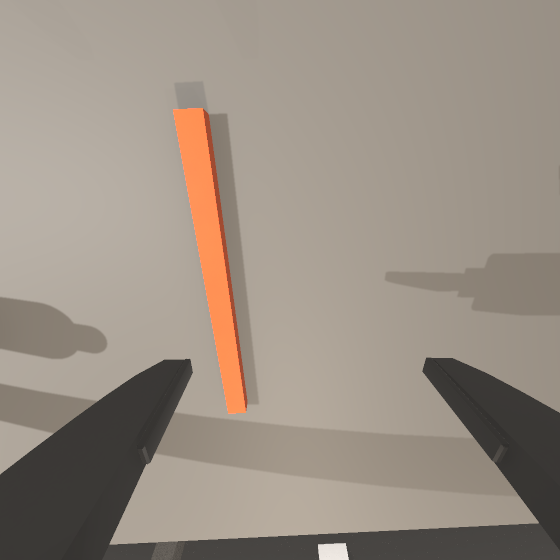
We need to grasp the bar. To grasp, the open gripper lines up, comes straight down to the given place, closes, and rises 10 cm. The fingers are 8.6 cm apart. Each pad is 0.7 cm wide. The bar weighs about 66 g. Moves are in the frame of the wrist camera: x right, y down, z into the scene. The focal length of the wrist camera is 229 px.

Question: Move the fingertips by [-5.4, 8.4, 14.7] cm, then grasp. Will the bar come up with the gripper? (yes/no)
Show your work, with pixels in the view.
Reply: Open fingertips: [194, 393] and [279, 393]
Their height above the table: 1.9 cm
Way in: clear.
Between the pads: nothing. They close 0.5 cm short of it.
Answer: no
